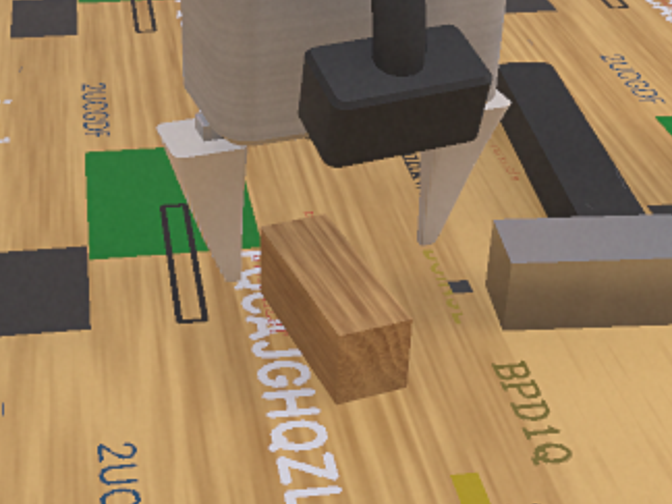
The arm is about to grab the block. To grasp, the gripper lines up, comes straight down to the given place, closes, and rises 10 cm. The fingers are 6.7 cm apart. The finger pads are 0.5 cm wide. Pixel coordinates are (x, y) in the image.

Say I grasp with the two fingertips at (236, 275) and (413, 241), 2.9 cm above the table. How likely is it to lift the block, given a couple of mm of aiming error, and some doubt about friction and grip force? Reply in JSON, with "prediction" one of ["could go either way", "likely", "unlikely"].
{"prediction": "could go either way"}
